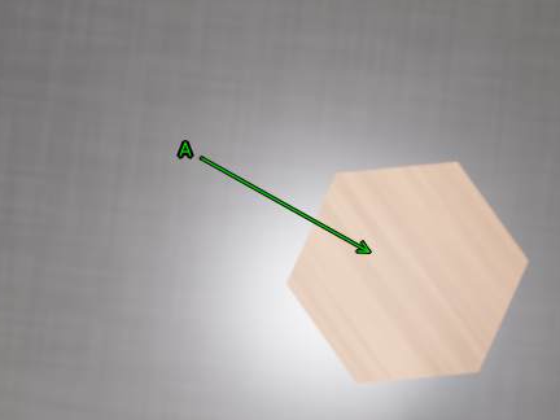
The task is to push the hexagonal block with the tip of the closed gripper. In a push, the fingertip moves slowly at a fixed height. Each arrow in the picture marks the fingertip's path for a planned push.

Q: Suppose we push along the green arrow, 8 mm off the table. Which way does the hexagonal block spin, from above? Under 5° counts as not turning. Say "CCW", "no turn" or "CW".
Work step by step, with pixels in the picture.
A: The push goes from (201, 158) to (369, 251).
In the picture, it goes mostly right.
The center of mass is at (404, 273).
The push's line passes through the center of mass.
Pushing right, through the center of mass, slides it with almost no turn.
Answer: no turn
